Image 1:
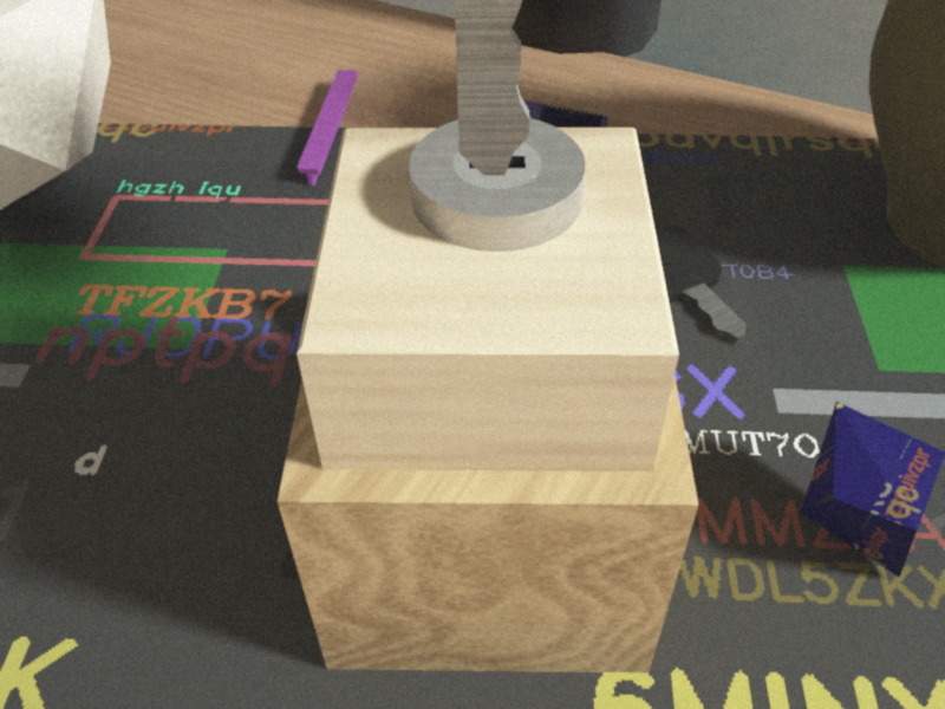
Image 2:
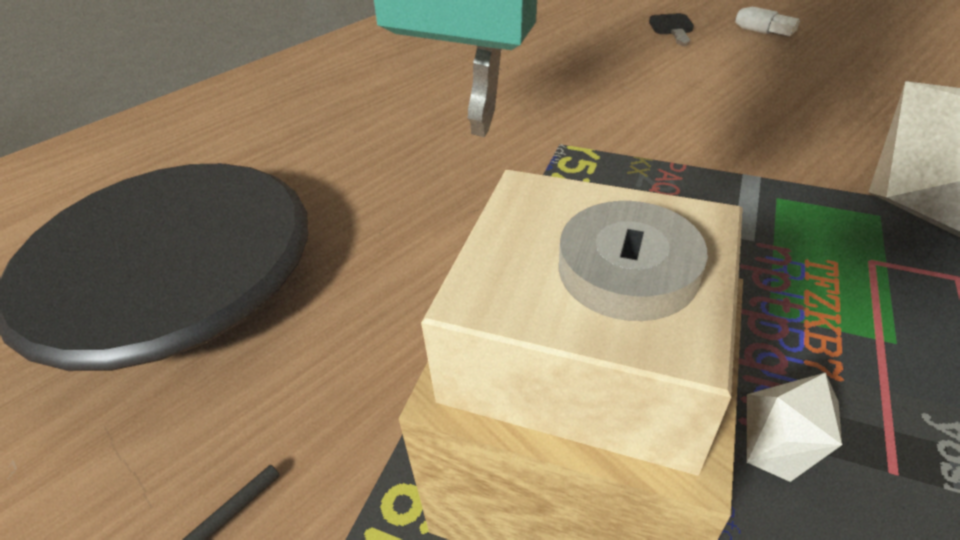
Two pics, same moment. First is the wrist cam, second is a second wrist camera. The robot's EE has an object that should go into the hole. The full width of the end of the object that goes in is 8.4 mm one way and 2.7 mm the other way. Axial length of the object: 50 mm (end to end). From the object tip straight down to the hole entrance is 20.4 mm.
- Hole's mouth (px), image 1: (497, 162)
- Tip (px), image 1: (494, 170)
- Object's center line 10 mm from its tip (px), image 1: (494, 91)
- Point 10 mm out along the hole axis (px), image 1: (497, 107)
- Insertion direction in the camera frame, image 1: [0.01, 0.69, 0.73]
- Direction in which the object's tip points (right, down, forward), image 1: [0.02, 0.78, 0.63]
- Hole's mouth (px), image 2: (632, 244)
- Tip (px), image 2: (479, 132)
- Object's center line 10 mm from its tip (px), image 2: (484, 84)
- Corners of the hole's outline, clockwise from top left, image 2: (627, 228), (644, 231), (637, 261), (619, 257)
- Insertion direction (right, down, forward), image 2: [0.05, 0.73, 0.69]
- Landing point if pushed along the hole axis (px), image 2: (484, 215)
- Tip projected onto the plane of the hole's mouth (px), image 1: (493, 293)
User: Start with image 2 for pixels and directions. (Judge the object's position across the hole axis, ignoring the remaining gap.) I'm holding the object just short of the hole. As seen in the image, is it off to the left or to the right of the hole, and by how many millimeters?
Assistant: To the left, 30.5 mm
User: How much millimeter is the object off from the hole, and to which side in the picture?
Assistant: 30.5 mm to the left
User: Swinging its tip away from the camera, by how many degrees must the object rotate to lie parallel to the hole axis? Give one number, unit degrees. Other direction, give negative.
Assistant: -1.3
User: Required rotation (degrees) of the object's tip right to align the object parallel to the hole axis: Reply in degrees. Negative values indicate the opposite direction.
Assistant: +7.6
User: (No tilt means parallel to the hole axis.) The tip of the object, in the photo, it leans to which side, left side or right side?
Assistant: left
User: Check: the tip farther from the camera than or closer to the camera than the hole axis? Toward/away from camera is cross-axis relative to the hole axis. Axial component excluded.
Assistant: Farther
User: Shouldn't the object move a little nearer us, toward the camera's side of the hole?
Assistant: Yes
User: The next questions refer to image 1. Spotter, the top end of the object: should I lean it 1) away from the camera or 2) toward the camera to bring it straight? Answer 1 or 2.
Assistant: 2
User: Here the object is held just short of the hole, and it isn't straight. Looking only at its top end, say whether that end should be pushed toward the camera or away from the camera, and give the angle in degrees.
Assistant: Toward the camera, 7.7°
